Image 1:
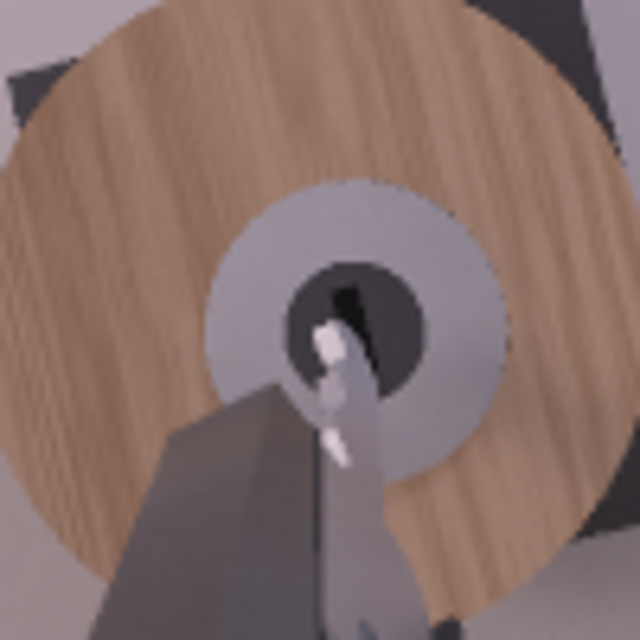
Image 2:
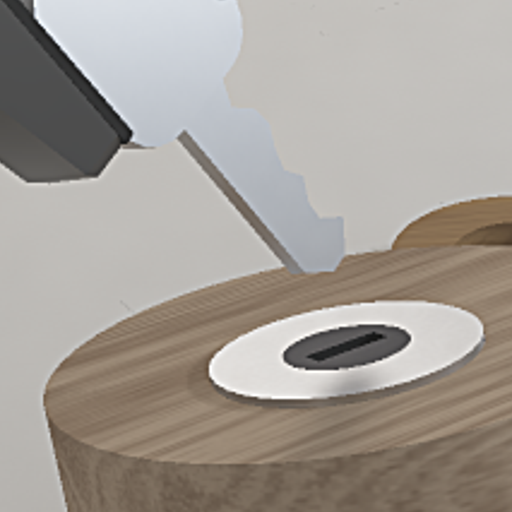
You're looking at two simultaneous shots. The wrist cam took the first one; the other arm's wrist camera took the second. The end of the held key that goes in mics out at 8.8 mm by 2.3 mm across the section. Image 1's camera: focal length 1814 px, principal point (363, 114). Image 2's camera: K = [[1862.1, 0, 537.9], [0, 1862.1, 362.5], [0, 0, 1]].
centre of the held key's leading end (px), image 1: (344, 340)
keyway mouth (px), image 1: (354, 332)
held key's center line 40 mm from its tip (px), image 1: (352, 630)
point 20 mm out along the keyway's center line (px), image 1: (332, 348)
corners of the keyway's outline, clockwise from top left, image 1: (329, 291), (357, 284), (380, 374), (351, 380)
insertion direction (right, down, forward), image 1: [0.10, 0.04, 0.99]
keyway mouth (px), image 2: (346, 346)
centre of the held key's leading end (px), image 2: (332, 263)
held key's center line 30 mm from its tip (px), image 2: (168, 63)
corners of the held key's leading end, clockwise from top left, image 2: (331, 254), (345, 254), (334, 271), (320, 272)
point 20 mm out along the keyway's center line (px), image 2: (318, 177)
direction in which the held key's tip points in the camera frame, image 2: [0.50, 0.65, 0.57]
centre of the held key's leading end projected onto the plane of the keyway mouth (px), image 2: (346, 347)
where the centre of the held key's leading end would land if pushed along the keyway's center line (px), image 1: (354, 332)
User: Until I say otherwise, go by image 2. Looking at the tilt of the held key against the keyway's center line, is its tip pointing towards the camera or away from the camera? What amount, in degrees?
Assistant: away, 15.9°
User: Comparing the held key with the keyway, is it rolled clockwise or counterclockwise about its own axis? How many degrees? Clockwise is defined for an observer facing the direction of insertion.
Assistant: counterclockwise, 14.8°
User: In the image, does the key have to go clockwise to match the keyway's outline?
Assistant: Yes.
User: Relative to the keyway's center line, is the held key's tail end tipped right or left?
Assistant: left
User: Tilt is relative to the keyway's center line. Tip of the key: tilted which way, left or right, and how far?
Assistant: 26.3° to the right
